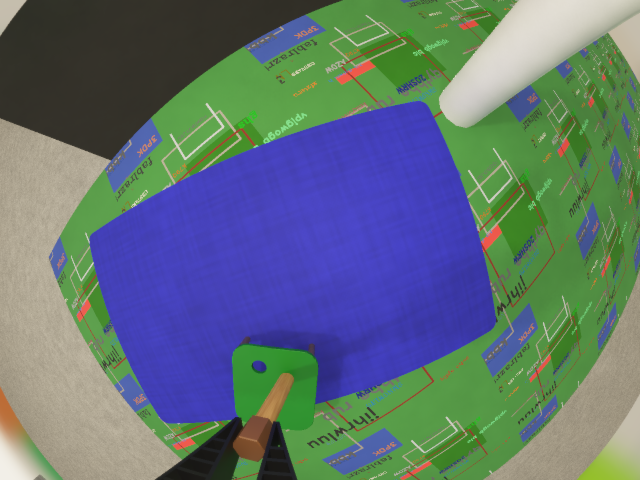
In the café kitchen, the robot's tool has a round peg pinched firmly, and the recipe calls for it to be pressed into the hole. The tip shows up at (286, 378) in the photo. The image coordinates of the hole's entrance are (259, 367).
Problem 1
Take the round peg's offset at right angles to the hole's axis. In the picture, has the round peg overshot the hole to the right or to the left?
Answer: It has overshot to the right.

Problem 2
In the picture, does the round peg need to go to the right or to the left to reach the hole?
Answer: It needs to go to the left.

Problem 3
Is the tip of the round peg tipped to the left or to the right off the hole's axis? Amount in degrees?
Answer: 7° right

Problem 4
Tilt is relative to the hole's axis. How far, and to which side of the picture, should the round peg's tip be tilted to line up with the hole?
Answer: 7° to the left

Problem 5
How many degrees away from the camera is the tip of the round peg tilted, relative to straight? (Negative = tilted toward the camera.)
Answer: 5°

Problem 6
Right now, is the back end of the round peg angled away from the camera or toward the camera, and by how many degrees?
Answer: Toward the camera, 5 degrees
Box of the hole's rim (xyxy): [251, 360, 266, 373]
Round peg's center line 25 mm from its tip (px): (278, 395)
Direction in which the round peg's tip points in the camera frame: [0.08, 0.12, 0.99]
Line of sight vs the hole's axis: 32°
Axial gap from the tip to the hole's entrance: 2.4 mm
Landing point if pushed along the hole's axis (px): (287, 377)
